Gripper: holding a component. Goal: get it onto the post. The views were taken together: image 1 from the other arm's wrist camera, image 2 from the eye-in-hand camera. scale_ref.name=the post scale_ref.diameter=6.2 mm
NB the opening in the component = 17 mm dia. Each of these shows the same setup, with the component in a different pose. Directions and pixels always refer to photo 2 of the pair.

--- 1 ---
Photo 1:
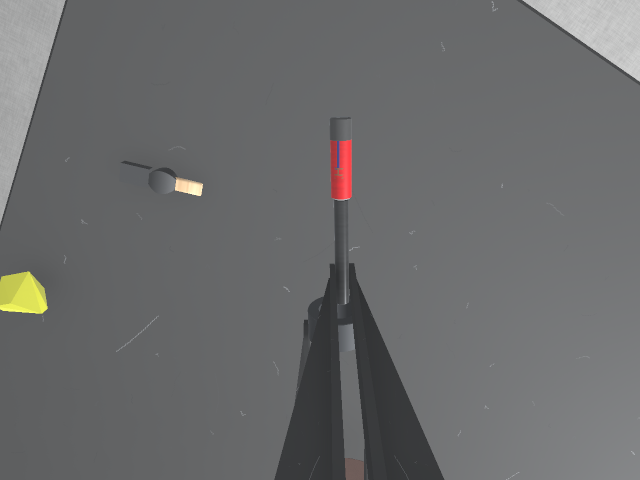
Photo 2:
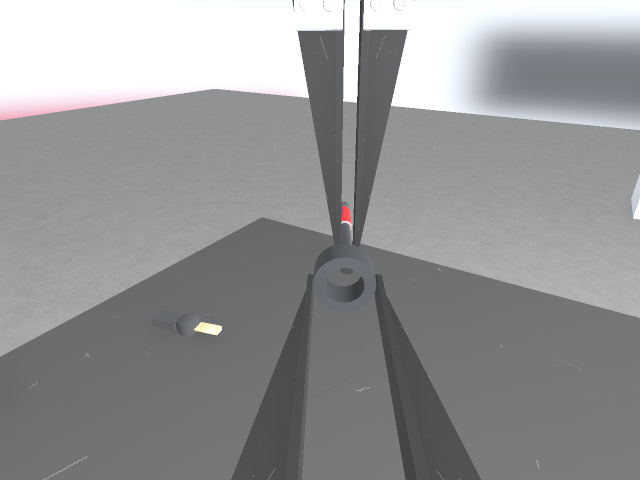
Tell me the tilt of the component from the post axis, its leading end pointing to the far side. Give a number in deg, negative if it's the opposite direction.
0

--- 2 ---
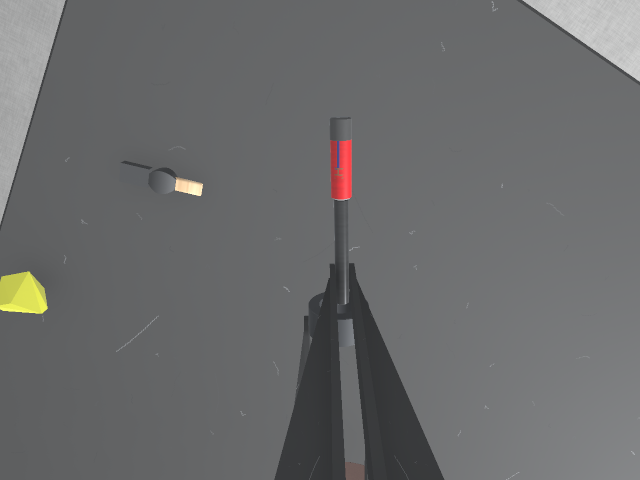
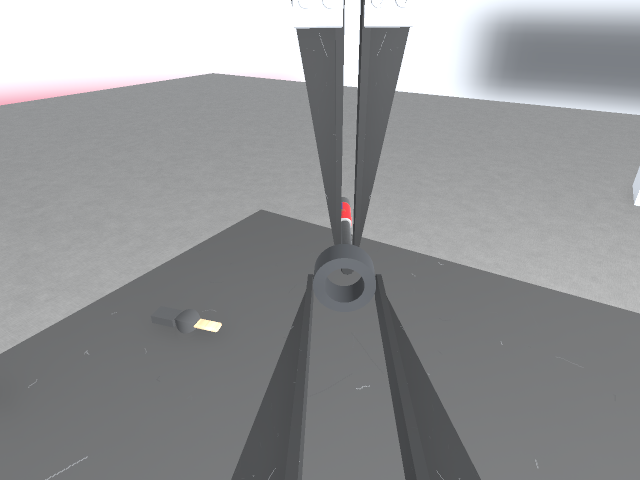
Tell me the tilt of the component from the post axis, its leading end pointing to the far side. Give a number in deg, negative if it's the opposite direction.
1

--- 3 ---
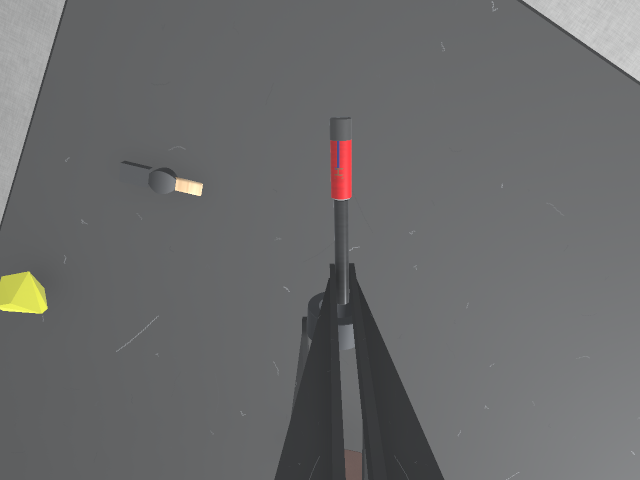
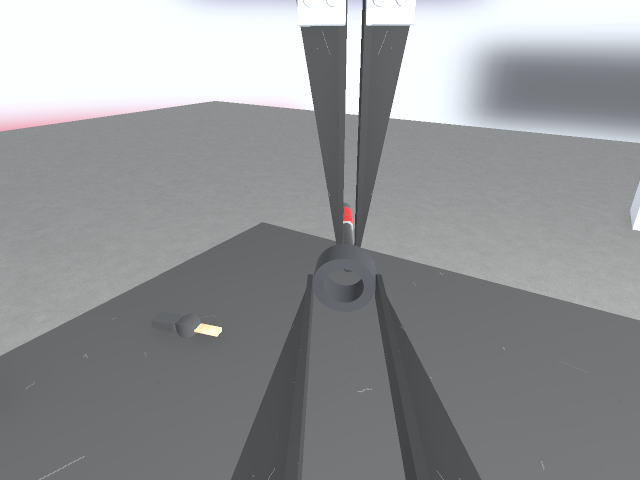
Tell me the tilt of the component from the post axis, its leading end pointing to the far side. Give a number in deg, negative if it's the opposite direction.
-4

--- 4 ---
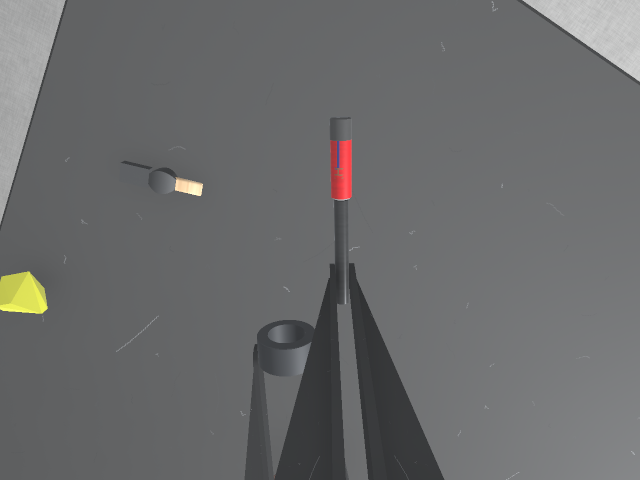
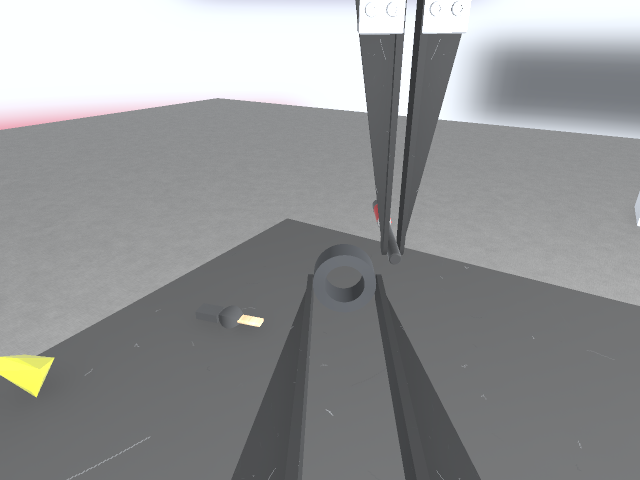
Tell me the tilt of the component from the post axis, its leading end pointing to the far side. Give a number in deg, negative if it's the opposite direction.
4

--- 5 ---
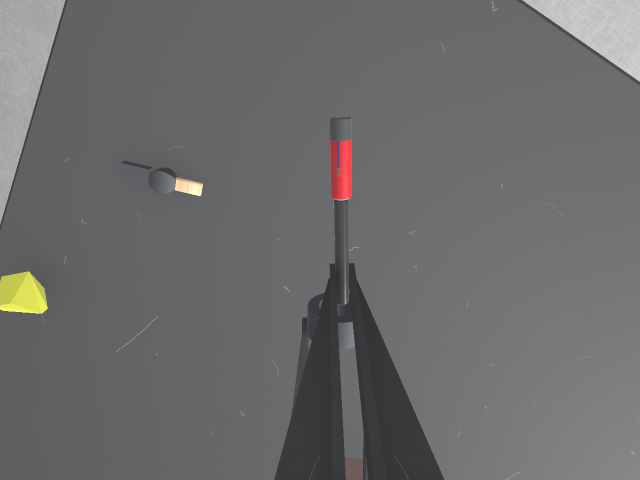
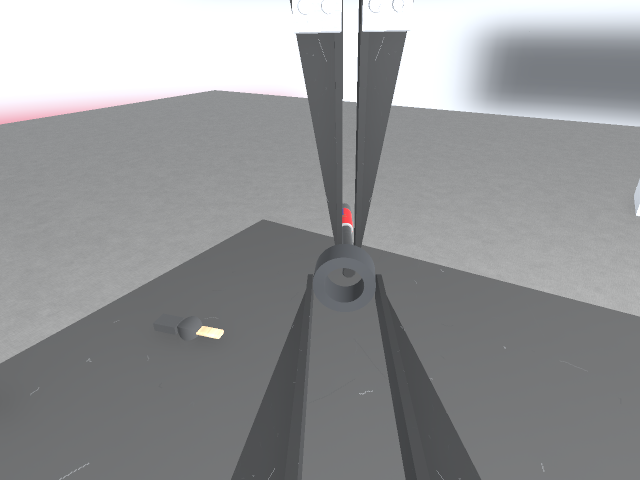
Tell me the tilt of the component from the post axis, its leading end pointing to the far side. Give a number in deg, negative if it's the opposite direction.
0

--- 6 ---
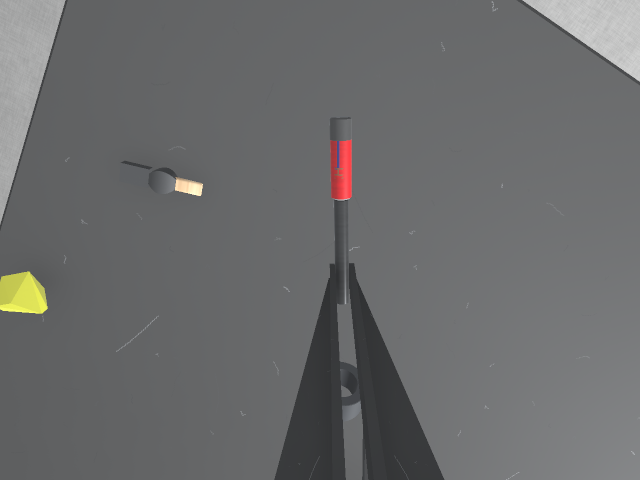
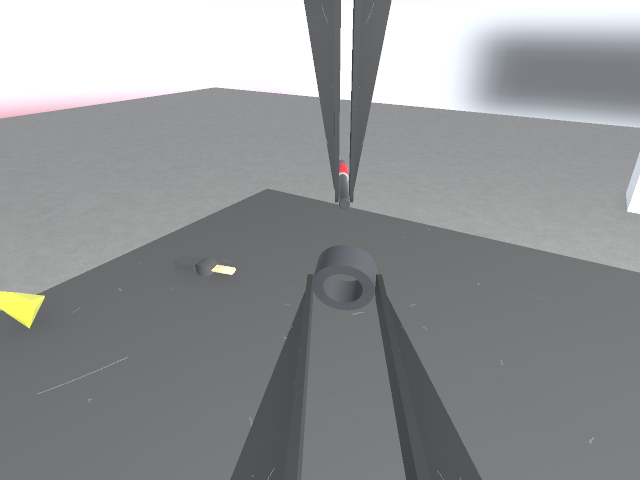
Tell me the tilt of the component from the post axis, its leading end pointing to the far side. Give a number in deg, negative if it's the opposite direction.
-13
